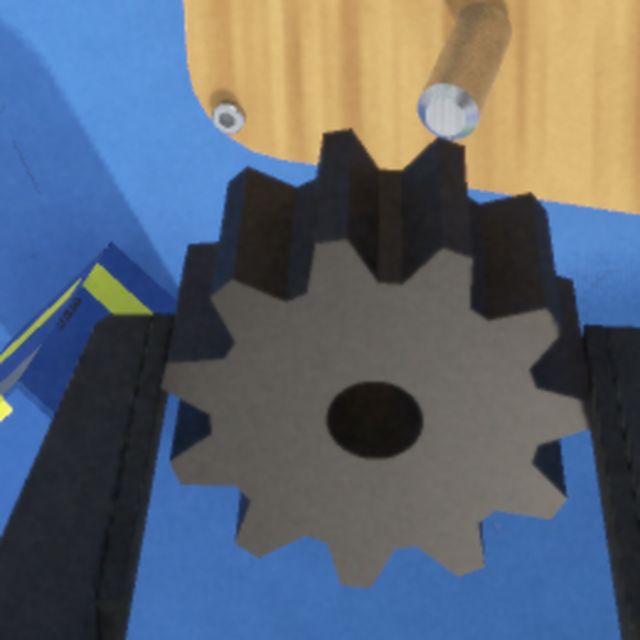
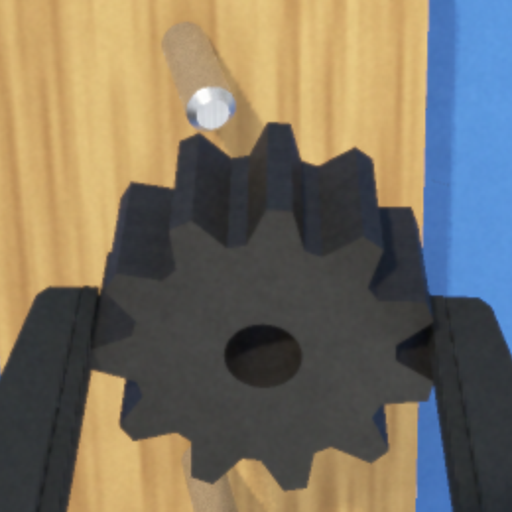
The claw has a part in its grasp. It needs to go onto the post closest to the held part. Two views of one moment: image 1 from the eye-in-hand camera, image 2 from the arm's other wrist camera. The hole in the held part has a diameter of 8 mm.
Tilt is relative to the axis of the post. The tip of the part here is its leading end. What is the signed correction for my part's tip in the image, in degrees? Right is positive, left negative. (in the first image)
14°
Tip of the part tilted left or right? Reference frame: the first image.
Left
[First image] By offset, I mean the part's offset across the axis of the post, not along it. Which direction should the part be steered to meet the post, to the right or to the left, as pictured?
It should be steered to the left.
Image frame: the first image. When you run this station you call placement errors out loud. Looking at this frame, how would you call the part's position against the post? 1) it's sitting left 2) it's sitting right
2
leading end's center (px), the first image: (376, 296)
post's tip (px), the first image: (445, 117)
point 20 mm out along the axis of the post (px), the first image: (397, 229)
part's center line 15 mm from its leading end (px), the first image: (374, 416)
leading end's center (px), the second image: (264, 258)
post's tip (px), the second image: (212, 114)
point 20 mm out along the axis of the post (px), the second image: (248, 204)
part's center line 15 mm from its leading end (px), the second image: (263, 353)
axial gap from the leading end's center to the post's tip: 30 mm
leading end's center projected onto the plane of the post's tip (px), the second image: (207, 115)
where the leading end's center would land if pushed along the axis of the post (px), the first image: (451, 118)
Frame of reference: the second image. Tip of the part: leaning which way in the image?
Right
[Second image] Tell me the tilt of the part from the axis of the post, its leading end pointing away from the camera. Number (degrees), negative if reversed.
5
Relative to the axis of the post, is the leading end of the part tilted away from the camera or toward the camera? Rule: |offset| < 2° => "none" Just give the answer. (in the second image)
away
